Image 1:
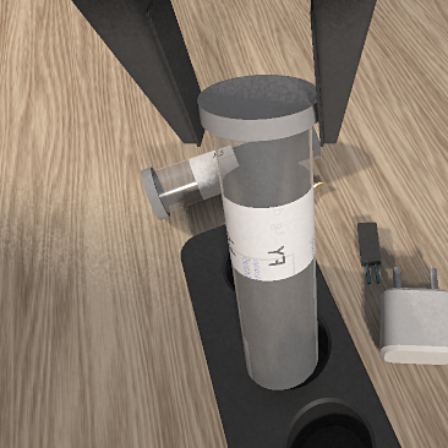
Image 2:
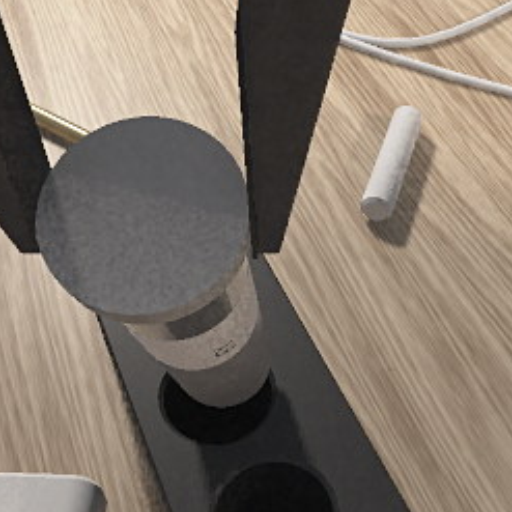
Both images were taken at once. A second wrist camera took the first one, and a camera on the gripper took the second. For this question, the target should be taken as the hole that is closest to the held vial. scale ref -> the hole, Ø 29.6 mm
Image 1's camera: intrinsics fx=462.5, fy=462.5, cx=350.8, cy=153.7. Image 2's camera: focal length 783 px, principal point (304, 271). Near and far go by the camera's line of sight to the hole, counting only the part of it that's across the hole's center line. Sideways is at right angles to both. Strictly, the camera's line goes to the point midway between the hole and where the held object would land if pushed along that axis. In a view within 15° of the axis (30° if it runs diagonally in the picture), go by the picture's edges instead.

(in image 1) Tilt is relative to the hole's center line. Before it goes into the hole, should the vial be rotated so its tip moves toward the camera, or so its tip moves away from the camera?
It should be rotated so its tip moves away from the camera.
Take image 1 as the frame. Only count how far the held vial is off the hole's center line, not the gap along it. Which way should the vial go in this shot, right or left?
It should go right.
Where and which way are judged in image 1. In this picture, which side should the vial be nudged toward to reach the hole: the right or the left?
It should be nudged toward the right.
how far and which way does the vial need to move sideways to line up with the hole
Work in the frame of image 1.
4.2 mm right
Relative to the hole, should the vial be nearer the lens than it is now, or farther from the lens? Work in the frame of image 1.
Farther
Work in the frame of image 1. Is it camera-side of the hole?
Yes.
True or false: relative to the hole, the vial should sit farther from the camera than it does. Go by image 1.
True
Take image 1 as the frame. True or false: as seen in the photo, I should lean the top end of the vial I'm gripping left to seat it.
True
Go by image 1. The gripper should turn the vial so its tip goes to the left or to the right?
So the tip goes to the right.
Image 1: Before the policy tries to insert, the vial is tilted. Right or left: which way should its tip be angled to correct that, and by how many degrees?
Right, 9.4 degrees
